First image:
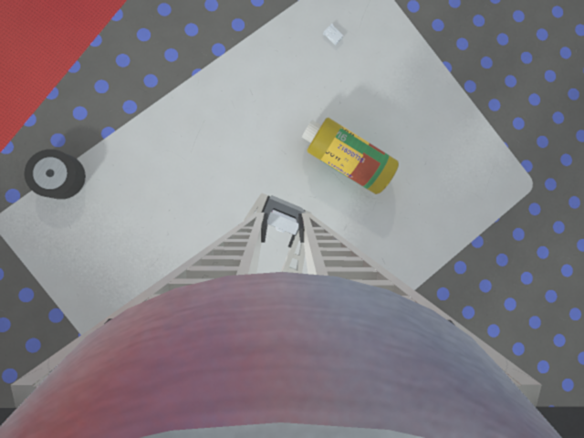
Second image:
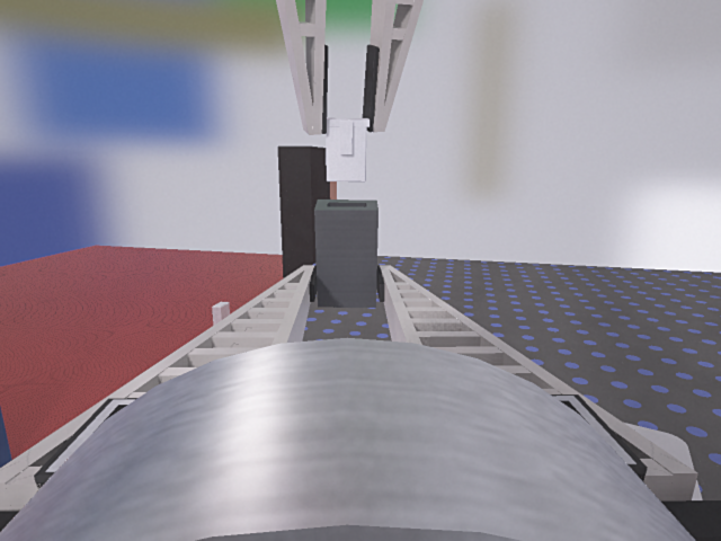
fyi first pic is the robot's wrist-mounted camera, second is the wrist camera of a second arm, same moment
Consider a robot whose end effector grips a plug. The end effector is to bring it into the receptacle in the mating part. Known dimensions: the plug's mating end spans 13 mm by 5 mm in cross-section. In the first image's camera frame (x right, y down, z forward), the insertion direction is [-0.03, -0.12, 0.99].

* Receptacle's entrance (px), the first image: (283, 217)
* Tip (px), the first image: (282, 218)
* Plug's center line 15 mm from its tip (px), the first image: (282, 222)
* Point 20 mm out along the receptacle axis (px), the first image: (283, 221)
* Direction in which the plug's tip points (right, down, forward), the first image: [-0.03, -0.11, 0.99]
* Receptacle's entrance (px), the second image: (346, 204)
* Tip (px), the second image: (346, 180)
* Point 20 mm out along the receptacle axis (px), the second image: (346, 145)
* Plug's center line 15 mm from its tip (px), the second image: (346, 133)
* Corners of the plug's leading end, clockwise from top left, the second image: (327, 178), (365, 178), (365, 182), (326, 181)
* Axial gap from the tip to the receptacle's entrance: 8.5 mm
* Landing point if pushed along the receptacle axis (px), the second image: (346, 204)
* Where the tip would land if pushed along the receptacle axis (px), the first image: (282, 217)
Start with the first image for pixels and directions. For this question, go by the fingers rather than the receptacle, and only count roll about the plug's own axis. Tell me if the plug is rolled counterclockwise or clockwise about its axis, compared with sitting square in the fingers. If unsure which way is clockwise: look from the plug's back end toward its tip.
Clockwise
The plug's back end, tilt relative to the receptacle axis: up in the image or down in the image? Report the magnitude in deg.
0°
